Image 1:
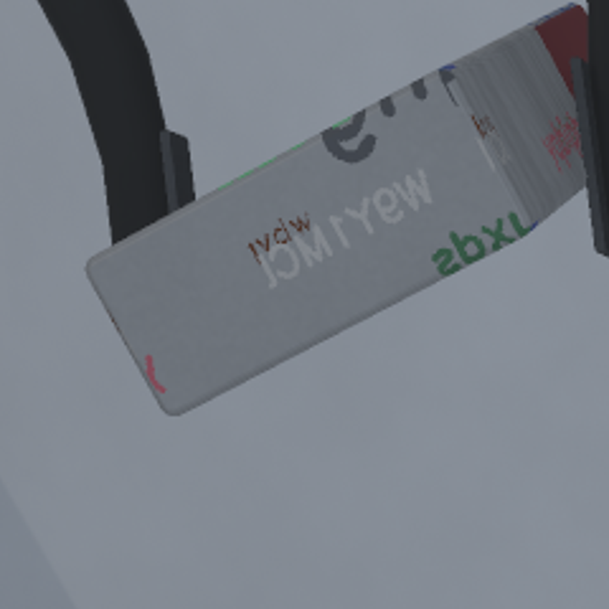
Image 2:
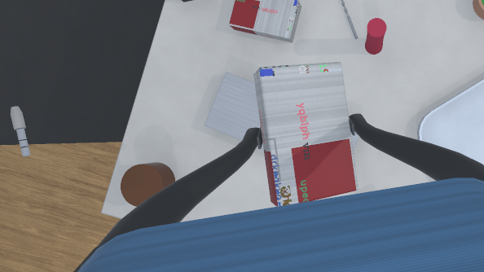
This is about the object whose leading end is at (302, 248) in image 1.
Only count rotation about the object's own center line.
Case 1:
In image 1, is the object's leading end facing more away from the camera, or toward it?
Toward

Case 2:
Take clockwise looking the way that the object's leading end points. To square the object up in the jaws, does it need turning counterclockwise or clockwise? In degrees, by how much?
Counterclockwise, 18°

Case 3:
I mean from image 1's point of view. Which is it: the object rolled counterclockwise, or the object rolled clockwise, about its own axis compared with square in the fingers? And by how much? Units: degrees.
Counterclockwise, 18°
